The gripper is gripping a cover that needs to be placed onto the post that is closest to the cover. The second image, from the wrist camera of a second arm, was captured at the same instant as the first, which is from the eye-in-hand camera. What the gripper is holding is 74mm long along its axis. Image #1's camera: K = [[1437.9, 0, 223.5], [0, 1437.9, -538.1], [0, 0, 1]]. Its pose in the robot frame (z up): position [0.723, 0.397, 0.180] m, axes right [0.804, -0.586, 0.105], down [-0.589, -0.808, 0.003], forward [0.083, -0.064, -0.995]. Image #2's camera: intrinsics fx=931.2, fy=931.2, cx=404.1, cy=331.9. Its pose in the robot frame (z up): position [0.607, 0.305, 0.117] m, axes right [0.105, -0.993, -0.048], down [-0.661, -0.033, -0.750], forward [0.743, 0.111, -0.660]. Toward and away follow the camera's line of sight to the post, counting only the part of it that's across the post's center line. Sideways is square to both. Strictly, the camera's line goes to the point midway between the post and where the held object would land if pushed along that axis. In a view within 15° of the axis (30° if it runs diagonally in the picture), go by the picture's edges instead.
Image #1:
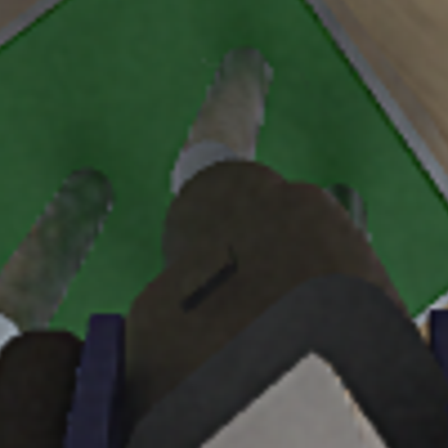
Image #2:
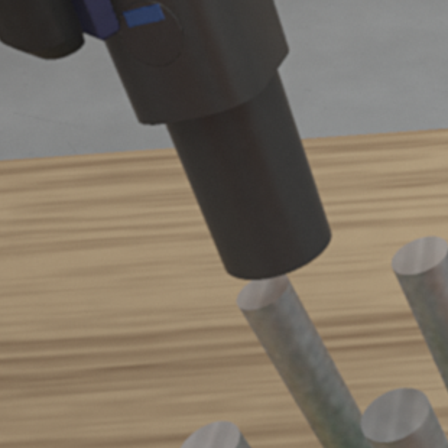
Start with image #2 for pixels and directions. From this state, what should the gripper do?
Tilt the cover's back end 7° to the left and 3° nearer to the camera, pivoting on its leading end. Move the cover 4.0 mm to the left and 2.0 mm further from the camera. Then slide it straight on.
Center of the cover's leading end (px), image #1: (235, 238)
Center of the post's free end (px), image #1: (209, 181)
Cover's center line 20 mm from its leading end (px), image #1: (255, 315)
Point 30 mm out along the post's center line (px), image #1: (176, 284)
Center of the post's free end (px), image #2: (262, 290)
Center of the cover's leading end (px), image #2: (278, 251)
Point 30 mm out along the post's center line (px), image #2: (137, 70)
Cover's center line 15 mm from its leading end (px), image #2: (235, 133)
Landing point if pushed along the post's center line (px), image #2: (295, 282)
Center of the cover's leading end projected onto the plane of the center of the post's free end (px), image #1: (239, 223)
